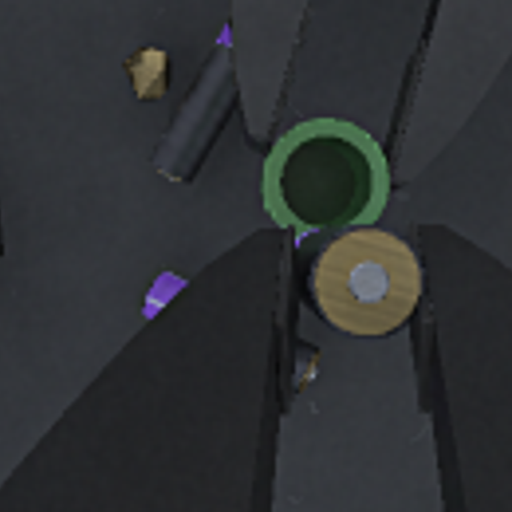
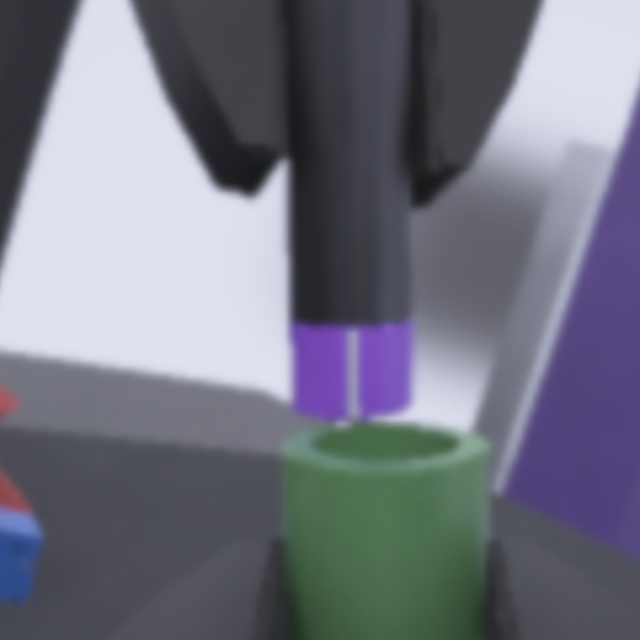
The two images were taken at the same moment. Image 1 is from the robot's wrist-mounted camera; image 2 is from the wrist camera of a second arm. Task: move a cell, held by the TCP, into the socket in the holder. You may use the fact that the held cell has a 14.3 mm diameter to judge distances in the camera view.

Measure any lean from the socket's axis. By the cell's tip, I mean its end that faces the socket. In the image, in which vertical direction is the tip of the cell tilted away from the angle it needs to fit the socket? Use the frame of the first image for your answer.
Down
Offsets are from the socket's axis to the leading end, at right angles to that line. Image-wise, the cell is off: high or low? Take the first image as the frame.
Low
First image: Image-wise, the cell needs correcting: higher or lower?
Higher
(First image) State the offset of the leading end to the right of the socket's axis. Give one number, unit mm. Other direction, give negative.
-0.4
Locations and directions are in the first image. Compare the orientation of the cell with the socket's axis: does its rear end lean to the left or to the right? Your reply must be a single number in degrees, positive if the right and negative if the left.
1
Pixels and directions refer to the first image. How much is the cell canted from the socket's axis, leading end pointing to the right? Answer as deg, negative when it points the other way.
-1
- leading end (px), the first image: (325, 268)
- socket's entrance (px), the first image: (326, 182)
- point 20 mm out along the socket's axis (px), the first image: (337, 180)
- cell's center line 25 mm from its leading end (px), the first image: (342, 274)
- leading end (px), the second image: (352, 406)
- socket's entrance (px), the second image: (385, 442)
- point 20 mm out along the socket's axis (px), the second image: (385, 255)
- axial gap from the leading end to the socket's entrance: 0.9 mm
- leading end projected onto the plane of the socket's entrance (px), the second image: (352, 414)
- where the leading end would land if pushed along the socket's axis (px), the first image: (324, 268)
